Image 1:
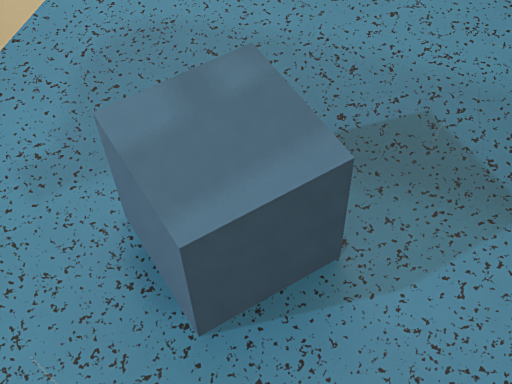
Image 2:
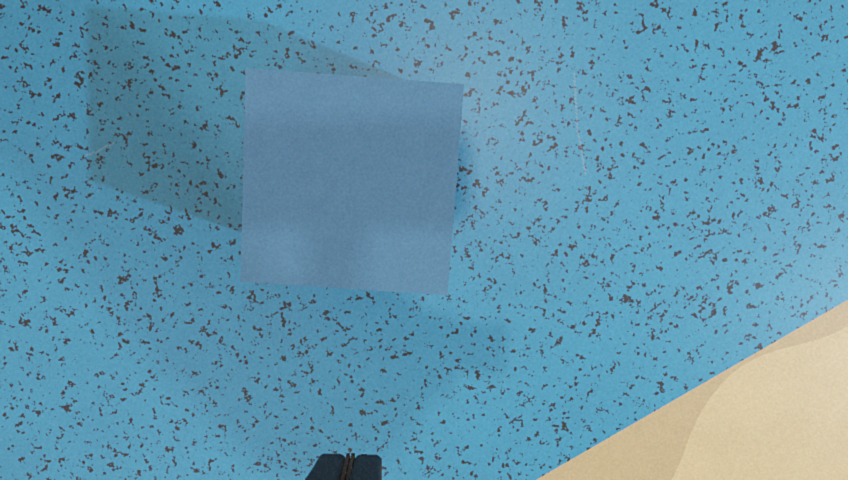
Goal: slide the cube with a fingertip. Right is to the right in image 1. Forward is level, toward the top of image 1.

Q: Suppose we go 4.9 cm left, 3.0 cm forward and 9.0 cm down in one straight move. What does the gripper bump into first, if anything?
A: Nothing
